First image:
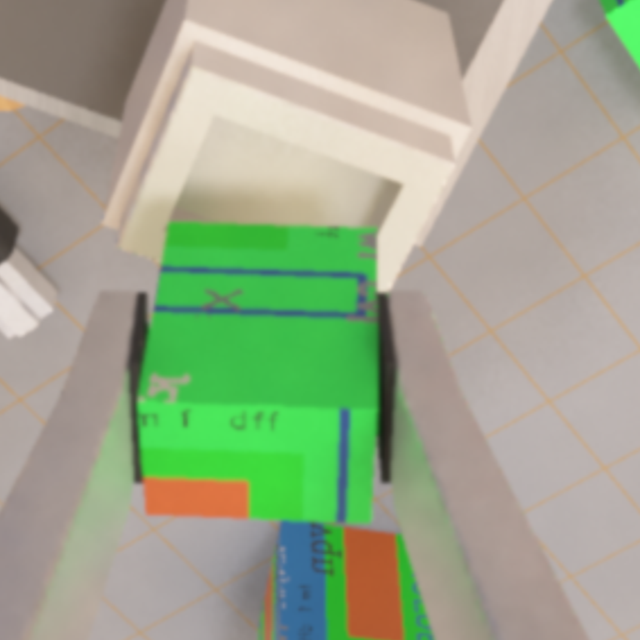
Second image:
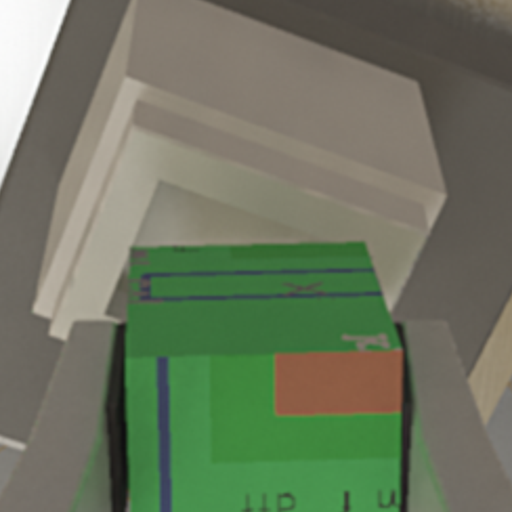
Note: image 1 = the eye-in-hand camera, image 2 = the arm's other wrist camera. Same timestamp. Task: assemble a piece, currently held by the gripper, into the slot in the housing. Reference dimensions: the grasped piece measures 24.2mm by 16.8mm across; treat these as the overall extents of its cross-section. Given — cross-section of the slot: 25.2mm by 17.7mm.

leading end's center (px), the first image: (272, 280)
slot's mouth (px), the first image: (282, 207)
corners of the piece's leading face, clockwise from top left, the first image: (168, 220), (377, 227), (372, 336), (173, 330)
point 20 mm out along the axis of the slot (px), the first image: (281, 295)
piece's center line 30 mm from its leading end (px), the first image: (257, 462)
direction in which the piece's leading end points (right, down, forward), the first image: [0.06, -0.61, 0.79]
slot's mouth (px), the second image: (237, 286)
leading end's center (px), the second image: (248, 320)
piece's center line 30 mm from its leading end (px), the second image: (264, 440)
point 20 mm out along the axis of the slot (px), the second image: (237, 375)
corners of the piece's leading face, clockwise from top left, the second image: (129, 246), (365, 241), (362, 391), (133, 397)
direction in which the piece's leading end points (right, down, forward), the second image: [-0.06, -0.32, 0.94]
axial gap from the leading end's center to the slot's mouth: 1.29 cm
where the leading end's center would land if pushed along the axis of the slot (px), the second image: (247, 265)
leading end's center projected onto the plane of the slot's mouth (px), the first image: (273, 225)
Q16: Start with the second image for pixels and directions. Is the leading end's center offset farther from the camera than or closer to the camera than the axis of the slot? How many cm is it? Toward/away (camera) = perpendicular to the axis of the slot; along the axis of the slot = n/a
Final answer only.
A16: closer, 0.25 cm
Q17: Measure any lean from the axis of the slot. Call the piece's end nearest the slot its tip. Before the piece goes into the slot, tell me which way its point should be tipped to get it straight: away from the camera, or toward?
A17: Toward
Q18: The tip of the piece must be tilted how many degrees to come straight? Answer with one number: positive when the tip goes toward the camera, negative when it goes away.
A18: +7°
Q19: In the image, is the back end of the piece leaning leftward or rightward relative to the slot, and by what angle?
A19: Rightward, 2°
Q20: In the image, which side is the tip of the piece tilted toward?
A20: Left
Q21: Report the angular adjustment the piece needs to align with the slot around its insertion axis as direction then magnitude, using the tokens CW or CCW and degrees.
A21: CW 22
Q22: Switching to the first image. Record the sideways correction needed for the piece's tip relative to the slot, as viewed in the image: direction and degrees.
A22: Left, 2°
